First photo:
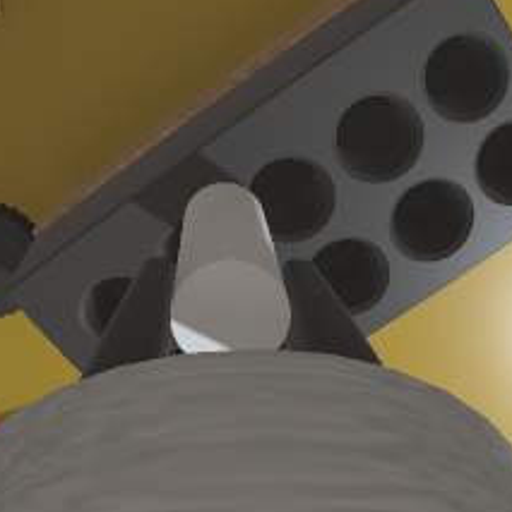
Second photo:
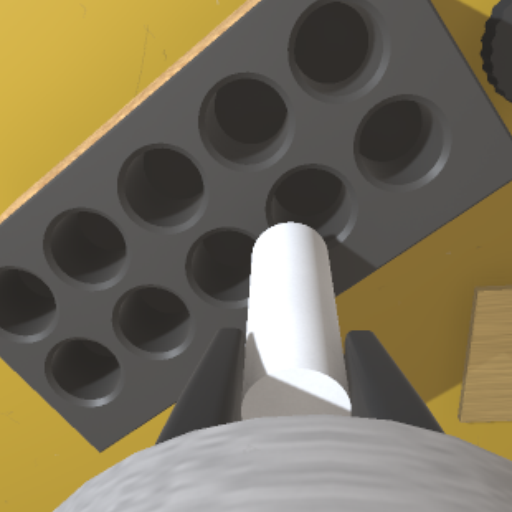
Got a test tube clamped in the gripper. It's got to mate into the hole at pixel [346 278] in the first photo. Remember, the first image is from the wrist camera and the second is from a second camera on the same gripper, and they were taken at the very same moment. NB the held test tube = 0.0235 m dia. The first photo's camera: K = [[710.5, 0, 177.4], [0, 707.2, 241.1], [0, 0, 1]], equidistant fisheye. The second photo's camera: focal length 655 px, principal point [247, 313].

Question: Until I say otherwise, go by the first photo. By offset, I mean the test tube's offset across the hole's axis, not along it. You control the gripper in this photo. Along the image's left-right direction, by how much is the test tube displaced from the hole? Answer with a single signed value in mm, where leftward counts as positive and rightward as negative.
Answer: +32 mm

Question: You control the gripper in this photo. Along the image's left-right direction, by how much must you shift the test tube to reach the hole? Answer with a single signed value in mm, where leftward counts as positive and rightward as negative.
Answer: -32 mm

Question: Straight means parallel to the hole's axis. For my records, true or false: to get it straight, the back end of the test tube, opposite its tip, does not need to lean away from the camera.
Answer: False

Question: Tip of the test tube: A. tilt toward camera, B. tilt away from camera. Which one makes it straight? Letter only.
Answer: A

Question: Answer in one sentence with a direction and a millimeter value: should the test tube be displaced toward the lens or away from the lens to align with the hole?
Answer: It should be displaced 30 mm away from the lens.

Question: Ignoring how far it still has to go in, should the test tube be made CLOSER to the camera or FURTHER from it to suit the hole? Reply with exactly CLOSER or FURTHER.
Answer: FURTHER

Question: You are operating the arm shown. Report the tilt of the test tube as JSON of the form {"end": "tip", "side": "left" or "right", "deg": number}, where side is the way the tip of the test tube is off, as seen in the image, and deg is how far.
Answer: {"end": "tip", "side": "left", "deg": 2}

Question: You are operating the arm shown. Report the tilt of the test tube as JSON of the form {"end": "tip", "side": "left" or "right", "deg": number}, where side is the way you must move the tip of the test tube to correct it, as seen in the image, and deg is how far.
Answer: {"end": "tip", "side": "right", "deg": 2}

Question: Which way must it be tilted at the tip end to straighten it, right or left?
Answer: right
